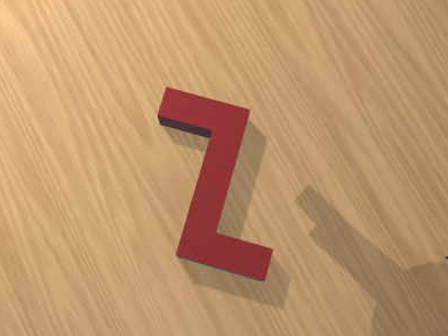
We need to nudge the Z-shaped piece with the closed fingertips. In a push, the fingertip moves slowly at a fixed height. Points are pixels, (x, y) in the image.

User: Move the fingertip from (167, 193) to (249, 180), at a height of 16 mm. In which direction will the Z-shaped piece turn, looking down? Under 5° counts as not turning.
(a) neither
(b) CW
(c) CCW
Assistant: c
